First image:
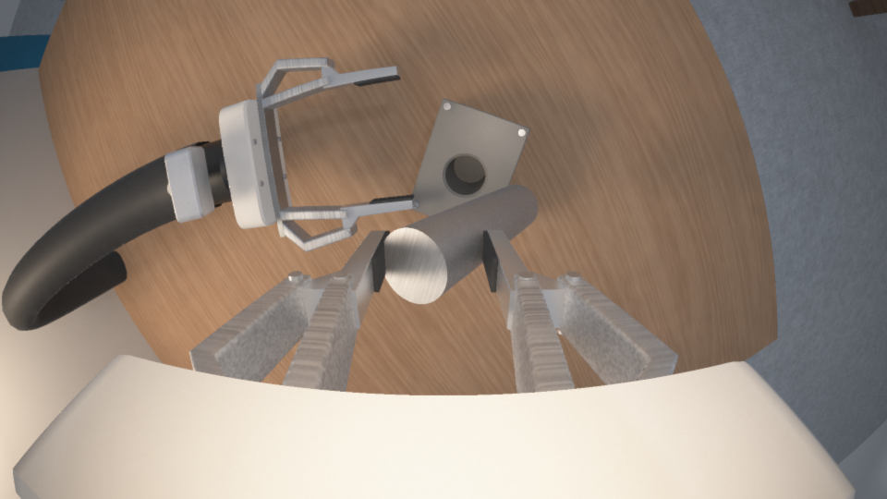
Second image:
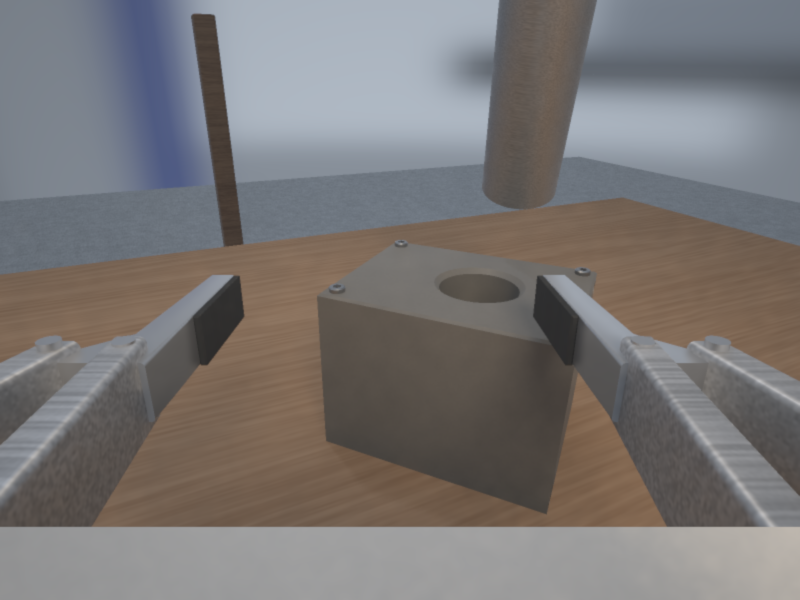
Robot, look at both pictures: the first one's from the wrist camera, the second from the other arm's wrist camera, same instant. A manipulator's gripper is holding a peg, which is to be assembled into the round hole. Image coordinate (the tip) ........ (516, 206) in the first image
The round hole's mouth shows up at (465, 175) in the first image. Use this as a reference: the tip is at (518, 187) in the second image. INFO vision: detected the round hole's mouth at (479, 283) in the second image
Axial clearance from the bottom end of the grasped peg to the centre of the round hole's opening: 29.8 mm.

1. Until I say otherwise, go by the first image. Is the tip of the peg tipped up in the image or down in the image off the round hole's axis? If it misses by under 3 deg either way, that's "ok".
ok

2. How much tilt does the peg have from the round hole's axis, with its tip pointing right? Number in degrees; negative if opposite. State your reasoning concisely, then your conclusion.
Tip at (516, 206)
50 mm back along its center line: (489, 222)
If it were straight, that would be at (522, 226)
The difference has a component of 32.5 px left
At about 1.76 px/mm, that's 32.5 / 1.76 = 18.5 mm
Its tail end leans asin(18.5 / 50) = 22° that way, so its tip points right
So: 22

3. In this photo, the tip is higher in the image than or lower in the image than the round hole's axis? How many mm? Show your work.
Tip at (516, 206), round hole at (465, 175)
Gap along the axis ≈ 29.8 mm
Pushed straight in, it lands at (514, 197)
Its miss has a component of 20.1 px down in the image
Scale that way ≈ 1.26 px/mm
Offset = 20.1 / 1.26 = 16.0 mm
So: lower, 16.0 mm

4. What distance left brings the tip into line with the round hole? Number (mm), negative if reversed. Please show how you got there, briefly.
Tip at (516, 206), round hole at (465, 175)
Gap along the axis ≈ 29.8 mm
Pushed straight in, it lands at (514, 197)
Its miss has a component of 50.2 px right
Scale that way ≈ 1.29 px/mm
Offset = 50.2 / 1.29 = 38.9 mm
So: 38.9
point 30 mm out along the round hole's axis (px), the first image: (461, 181)
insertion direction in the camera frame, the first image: [0.14, -0.34, 0.93]
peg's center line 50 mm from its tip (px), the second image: (536, 69)
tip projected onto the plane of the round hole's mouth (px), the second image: (511, 252)
